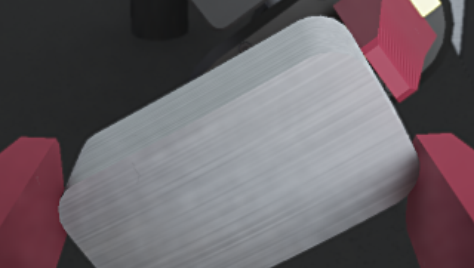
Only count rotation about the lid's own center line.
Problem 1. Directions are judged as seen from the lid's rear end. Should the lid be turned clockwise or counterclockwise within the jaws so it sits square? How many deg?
clockwise, 31°

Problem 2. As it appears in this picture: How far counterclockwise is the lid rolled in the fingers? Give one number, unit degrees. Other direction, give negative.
31
